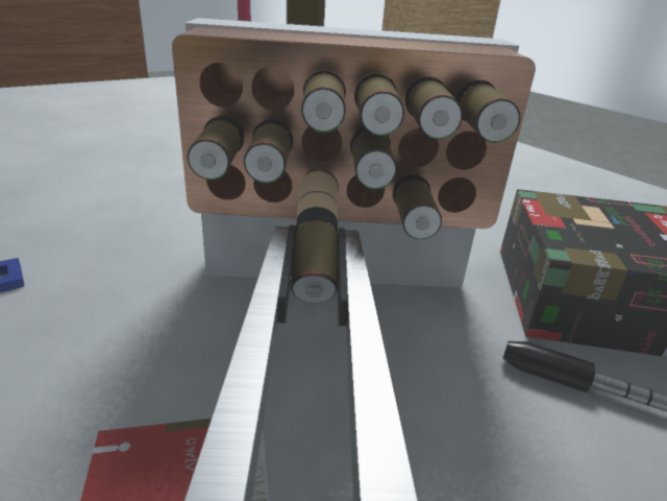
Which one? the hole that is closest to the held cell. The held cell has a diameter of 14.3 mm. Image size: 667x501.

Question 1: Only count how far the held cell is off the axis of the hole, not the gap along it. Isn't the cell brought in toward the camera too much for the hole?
Yes
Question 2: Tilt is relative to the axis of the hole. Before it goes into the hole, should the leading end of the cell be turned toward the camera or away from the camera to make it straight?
away
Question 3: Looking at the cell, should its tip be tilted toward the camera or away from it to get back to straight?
away
